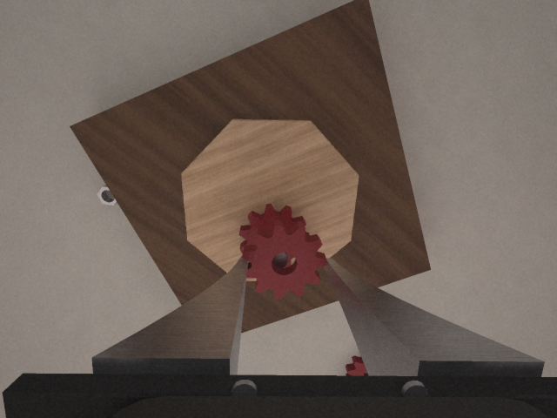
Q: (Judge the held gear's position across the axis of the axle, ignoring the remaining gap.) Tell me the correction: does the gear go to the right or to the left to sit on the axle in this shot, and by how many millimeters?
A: To the left, 4.1 millimeters

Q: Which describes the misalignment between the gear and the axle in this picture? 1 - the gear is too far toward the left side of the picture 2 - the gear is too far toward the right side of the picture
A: 2

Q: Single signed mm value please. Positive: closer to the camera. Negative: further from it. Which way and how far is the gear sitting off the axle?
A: 2.2

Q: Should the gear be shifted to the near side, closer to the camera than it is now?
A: No
